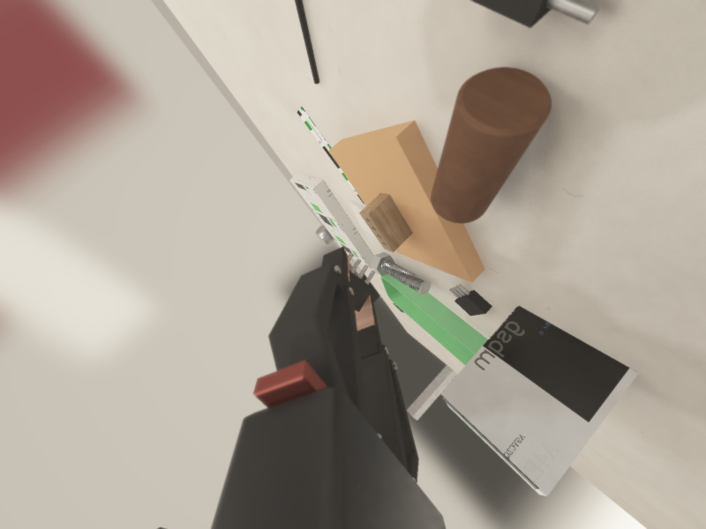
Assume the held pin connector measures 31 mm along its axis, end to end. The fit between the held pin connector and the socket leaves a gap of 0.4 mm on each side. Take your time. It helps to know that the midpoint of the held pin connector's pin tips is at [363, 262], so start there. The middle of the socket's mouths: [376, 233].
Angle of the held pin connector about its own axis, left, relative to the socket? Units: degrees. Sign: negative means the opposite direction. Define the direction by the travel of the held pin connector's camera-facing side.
0

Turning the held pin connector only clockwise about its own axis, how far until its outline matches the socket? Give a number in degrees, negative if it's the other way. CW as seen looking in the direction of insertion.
0

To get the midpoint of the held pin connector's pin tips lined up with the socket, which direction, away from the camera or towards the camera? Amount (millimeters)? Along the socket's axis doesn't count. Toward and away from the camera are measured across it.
Unclear from this view: probably between 8.0 mm towards and 4.0 mm away. I'd look again from closer, or from another side.

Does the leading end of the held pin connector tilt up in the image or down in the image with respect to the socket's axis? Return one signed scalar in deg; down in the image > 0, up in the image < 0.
-14

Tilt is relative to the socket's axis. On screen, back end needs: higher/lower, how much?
Higher, 14°

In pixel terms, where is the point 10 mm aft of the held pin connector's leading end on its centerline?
[355, 274]

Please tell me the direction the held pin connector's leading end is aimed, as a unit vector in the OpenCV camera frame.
[0.52, -0.84, 0.17]

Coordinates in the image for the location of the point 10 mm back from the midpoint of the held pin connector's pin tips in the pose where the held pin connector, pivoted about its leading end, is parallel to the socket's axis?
[353, 272]

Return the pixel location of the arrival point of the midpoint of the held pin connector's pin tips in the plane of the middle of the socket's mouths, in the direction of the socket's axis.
[385, 241]
